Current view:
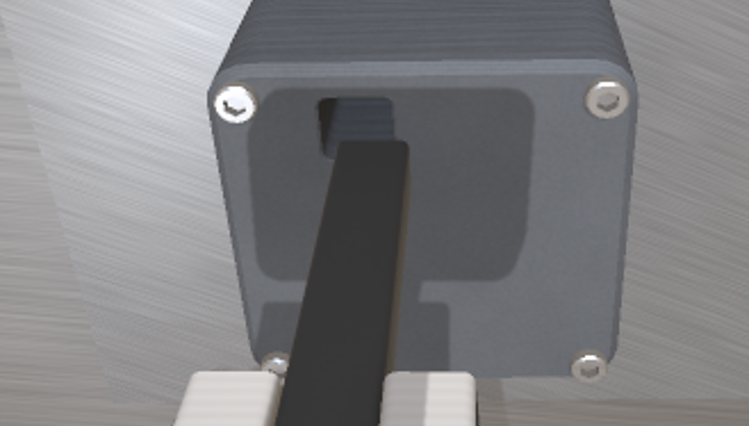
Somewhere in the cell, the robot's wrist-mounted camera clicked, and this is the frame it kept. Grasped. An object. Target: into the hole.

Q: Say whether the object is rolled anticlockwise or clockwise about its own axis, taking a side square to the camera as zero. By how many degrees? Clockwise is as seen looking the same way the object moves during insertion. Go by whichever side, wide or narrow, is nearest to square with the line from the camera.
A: 10 degrees anticlockwise
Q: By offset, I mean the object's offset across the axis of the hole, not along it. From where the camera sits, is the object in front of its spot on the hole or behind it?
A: behind
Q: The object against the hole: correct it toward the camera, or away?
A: toward the camera
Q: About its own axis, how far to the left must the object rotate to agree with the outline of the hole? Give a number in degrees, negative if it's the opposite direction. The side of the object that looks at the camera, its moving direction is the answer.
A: 1
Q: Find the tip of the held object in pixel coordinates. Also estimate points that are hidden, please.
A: [374, 168]
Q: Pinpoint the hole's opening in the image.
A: [356, 130]
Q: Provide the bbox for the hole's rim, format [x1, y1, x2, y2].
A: [316, 99, 395, 161]
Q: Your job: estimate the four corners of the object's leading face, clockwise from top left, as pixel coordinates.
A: [336, 138], [409, 138], [411, 196], [341, 196]
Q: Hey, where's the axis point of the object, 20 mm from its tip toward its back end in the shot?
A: [360, 256]
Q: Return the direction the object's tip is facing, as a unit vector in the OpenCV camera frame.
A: [0.00, -0.46, 0.89]
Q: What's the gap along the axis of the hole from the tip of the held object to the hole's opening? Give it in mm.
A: 2.6 mm
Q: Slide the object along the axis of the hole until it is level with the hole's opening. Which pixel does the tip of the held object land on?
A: [376, 157]
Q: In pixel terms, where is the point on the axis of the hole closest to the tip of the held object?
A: [354, 140]
